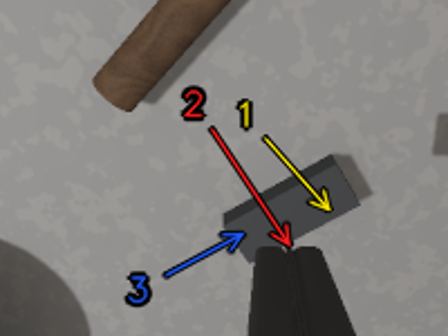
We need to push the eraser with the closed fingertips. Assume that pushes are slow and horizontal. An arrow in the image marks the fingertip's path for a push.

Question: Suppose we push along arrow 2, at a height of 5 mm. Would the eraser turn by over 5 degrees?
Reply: Yes
